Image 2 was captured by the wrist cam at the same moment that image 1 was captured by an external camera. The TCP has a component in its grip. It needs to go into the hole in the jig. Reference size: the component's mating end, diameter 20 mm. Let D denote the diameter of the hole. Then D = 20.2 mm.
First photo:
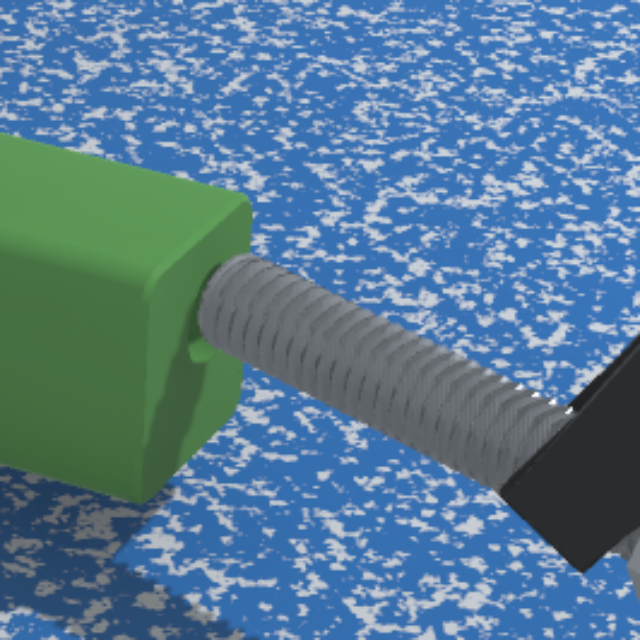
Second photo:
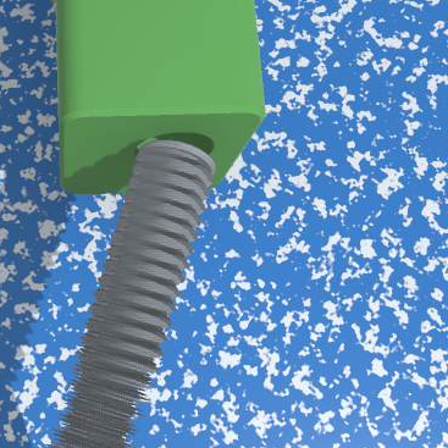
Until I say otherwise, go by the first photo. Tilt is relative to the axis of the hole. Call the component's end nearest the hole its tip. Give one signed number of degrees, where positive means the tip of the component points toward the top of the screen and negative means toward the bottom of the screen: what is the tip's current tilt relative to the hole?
9.7

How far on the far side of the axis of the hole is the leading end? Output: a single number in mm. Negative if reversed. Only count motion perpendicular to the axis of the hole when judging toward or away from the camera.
-2

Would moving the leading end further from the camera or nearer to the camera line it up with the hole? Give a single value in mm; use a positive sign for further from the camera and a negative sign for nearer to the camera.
2

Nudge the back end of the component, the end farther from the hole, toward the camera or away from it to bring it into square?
Away from it

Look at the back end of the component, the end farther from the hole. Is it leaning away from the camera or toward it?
Toward it
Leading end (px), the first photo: [231, 298]
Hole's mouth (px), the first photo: [210, 313]
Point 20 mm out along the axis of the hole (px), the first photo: [305, 338]
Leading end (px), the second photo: [177, 158]
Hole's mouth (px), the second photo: [173, 150]
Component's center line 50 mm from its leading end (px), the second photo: [119, 352]
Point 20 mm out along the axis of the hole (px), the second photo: [178, 225]
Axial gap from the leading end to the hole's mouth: 4 mm
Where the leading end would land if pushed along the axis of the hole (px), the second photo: [176, 142]
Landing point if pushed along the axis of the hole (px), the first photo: [211, 293]

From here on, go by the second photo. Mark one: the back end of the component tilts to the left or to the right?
left

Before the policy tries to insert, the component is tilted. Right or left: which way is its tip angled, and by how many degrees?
Right, 18.7 degrees

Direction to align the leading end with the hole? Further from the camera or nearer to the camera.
Further

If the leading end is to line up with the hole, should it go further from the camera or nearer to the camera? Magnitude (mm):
Further, 4 mm
